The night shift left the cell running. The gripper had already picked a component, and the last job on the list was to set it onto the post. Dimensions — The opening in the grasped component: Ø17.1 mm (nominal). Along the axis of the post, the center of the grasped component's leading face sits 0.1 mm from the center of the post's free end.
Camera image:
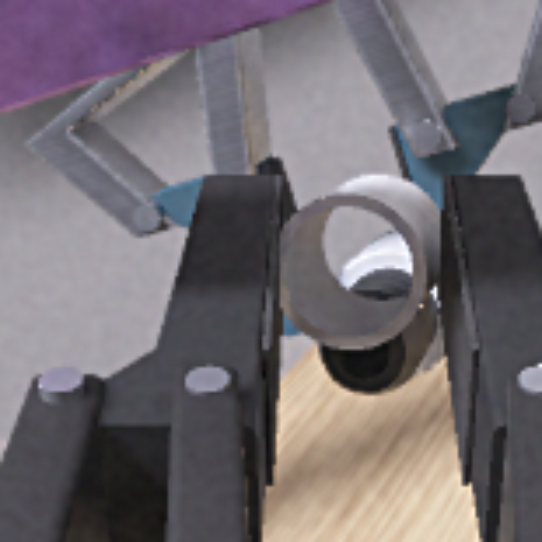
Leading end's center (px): [380, 243]
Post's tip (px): [362, 351]
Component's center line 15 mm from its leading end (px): [362, 259]
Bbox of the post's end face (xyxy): [320, 309, 405, 394]
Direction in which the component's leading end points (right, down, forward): [0.20, -0.11, 0.97]
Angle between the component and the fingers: 25 degrees
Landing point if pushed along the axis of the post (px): [380, 243]
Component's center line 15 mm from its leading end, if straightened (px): [362, 259]

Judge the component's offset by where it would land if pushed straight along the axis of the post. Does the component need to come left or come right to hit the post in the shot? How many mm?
Left, 3 mm

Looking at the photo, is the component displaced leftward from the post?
No

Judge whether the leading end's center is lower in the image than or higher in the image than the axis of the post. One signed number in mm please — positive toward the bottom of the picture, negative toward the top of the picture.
-16

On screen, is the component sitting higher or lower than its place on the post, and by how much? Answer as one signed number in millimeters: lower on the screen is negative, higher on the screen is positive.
+16 mm

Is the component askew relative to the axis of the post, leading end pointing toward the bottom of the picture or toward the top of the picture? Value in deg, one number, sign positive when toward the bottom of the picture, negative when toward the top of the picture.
0

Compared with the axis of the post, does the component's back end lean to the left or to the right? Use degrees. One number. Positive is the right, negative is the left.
0
